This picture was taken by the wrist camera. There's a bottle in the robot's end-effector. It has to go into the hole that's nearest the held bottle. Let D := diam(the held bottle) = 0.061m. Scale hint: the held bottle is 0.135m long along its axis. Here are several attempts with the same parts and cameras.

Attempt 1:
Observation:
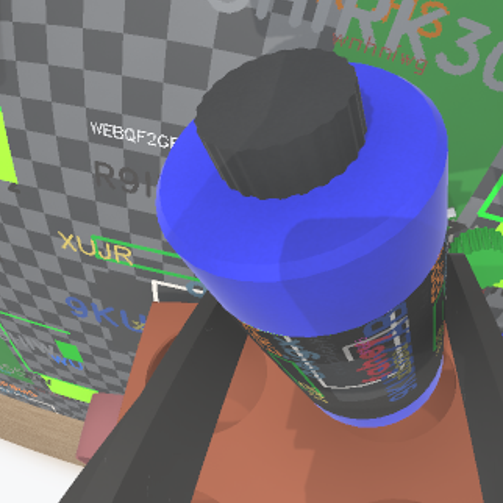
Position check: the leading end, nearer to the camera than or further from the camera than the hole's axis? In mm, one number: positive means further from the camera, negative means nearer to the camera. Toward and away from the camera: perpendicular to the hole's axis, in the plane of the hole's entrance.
1.1

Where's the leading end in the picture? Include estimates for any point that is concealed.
[371, 358]

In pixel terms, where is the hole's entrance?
[388, 378]

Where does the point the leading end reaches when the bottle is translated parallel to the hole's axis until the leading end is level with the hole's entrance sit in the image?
[371, 375]

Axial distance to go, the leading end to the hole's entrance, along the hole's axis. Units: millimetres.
16.1 mm

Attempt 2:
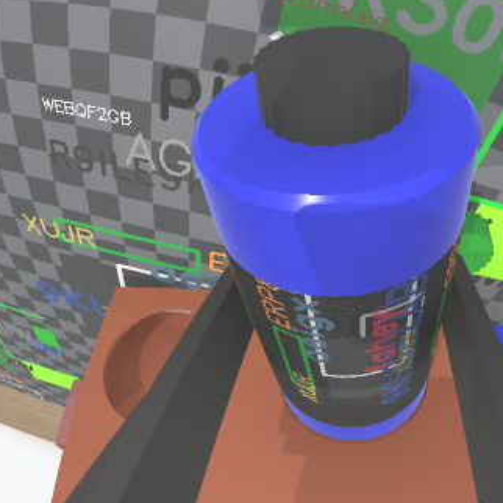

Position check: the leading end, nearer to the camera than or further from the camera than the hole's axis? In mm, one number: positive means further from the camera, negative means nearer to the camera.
0.0

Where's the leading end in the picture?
[353, 372]

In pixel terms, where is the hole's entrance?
[353, 372]

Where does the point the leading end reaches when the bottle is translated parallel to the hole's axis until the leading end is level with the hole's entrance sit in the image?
[353, 372]

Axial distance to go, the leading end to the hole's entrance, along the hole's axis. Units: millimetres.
0.1 mm

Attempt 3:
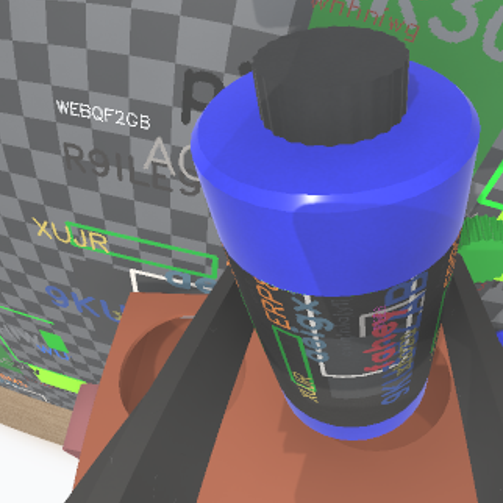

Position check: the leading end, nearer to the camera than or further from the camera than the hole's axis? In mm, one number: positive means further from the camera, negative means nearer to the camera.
2.9

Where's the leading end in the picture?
[353, 372]

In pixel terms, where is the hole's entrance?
[376, 379]

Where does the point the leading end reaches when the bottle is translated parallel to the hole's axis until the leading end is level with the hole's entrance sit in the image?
[354, 374]

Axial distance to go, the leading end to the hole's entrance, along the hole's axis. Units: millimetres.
1.3 mm

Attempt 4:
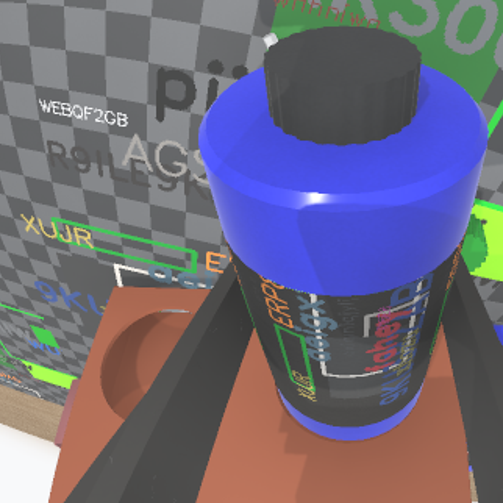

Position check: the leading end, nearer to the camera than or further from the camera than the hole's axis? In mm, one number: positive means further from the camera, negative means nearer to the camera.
-0.7

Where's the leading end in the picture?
[349, 372]

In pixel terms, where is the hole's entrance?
[348, 372]

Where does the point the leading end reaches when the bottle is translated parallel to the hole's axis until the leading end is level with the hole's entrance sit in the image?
[349, 373]

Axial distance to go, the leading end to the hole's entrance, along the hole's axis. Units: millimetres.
0.9 mm

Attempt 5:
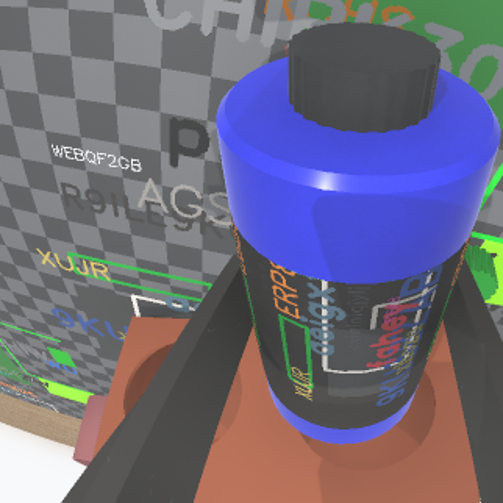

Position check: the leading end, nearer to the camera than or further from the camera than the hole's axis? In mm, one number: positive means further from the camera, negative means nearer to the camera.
6.4

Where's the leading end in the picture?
[342, 376]

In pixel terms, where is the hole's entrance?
[364, 402]

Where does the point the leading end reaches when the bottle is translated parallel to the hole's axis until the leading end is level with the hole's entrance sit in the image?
[345, 391]

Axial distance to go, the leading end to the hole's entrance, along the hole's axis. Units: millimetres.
16.3 mm
